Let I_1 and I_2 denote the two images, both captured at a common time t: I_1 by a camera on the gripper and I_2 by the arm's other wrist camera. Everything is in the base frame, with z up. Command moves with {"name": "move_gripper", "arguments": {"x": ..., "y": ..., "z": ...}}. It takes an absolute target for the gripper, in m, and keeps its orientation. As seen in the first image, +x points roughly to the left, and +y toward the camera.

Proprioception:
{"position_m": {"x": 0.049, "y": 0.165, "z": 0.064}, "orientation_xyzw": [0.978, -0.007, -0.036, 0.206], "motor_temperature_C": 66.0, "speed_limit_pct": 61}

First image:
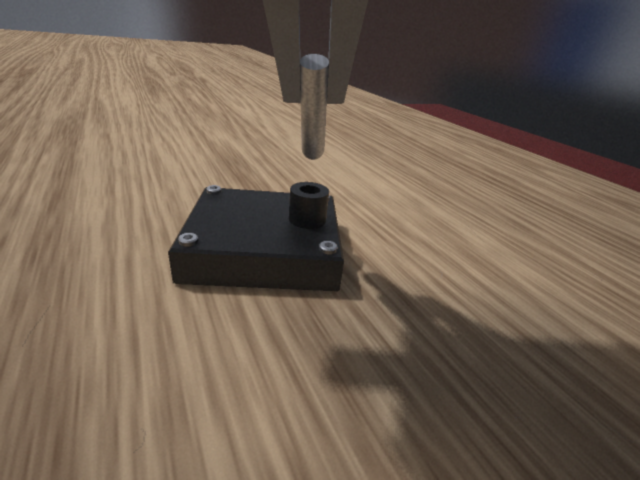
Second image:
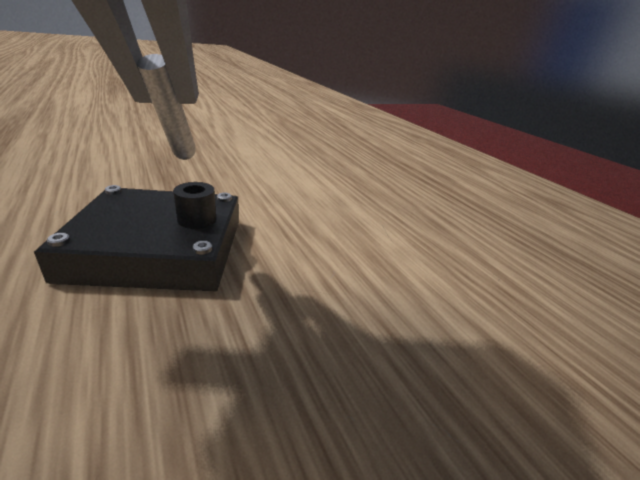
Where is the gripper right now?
{"x": 0.049, "y": 0.165, "z": 0.064}
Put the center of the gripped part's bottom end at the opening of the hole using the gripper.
{"name": "move_gripper", "arguments": {"x": 0.049, "y": 0.160, "z": 0.049}}
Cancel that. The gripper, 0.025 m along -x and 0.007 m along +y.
{"name": "move_gripper", "arguments": {"x": 0.024, "y": 0.172, "z": 0.064}}
